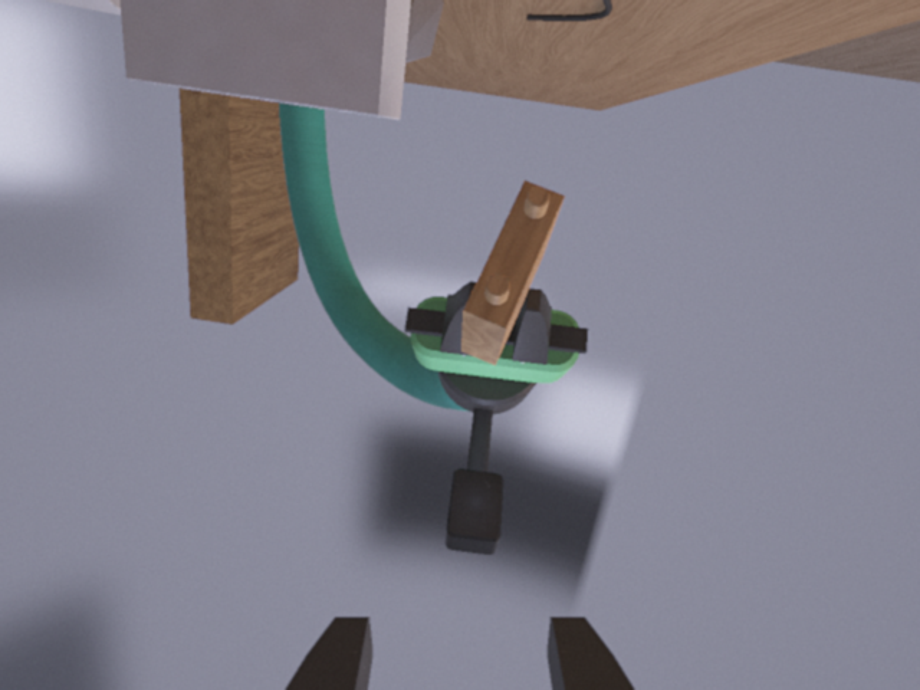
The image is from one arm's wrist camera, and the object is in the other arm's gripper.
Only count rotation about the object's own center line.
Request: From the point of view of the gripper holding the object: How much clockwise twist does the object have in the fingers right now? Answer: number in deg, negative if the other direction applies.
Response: -17
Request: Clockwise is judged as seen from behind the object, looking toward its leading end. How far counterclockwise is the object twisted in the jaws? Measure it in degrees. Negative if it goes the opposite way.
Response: 17
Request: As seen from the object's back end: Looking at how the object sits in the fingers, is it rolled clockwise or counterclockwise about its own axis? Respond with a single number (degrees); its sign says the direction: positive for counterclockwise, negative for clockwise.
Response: 17
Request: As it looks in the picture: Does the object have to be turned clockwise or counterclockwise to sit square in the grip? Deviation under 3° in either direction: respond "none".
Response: counterclockwise
